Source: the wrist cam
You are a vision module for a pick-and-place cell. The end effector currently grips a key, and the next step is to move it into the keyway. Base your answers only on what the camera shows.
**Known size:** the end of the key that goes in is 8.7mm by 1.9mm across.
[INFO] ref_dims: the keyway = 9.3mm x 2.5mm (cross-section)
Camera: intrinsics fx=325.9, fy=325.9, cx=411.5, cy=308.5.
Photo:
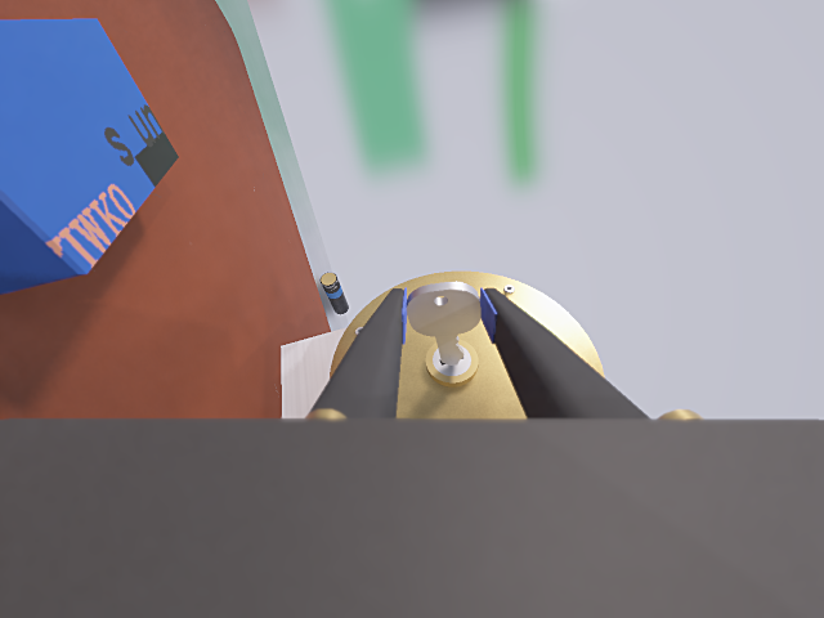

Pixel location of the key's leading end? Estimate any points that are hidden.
(453, 362)

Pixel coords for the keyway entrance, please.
(451, 359)

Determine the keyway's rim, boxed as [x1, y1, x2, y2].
[439, 353, 464, 365]

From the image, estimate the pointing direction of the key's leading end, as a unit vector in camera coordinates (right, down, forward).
[0.19, 0.63, 0.75]

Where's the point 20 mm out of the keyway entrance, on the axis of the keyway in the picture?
(451, 327)

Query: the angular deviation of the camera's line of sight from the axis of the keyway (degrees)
33

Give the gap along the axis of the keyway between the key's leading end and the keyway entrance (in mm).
1.2

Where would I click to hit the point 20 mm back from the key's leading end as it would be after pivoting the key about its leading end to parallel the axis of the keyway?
(453, 330)

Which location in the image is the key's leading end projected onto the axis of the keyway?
(451, 357)

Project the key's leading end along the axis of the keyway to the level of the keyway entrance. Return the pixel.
(453, 364)

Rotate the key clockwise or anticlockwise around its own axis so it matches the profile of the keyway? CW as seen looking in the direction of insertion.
anticlockwise

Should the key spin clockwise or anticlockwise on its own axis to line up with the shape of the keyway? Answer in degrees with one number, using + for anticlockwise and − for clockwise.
+17

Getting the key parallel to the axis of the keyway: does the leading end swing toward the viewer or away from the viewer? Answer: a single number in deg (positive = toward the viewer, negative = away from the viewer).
+2

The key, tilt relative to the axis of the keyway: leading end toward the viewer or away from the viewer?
away

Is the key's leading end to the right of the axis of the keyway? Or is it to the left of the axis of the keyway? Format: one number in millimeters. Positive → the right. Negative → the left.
+0.8

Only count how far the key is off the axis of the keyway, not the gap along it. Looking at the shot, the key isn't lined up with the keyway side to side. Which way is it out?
Right

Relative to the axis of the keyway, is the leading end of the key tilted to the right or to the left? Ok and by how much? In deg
5° right

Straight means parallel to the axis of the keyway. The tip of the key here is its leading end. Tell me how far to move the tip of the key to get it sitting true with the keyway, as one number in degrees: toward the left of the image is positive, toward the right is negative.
5°

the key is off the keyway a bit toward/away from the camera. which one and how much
toward, 2.4 mm

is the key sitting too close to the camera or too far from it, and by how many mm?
too close to the camera, 2.4 mm
